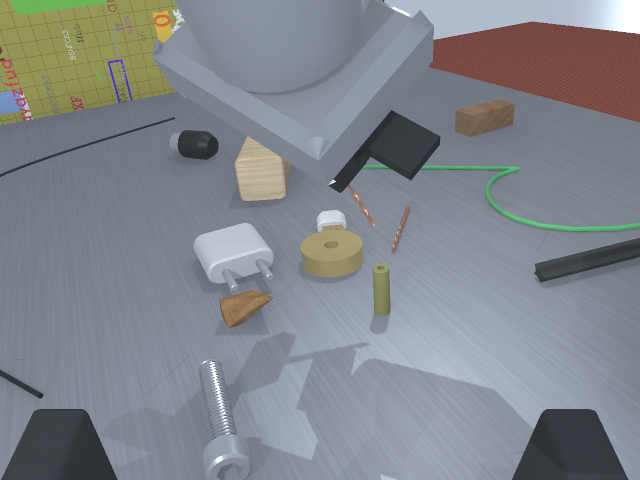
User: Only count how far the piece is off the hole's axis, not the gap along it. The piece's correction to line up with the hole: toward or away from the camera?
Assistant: Toward

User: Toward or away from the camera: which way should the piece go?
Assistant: Toward the camera

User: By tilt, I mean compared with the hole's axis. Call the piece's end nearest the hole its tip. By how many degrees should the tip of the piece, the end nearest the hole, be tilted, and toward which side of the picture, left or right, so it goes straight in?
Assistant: 29° to the left

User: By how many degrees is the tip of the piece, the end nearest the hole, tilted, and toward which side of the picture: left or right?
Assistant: 29° to the right

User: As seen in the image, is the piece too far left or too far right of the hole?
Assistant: Too far left

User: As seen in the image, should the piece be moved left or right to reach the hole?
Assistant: Right

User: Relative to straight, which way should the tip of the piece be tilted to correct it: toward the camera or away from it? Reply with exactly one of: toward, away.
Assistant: away
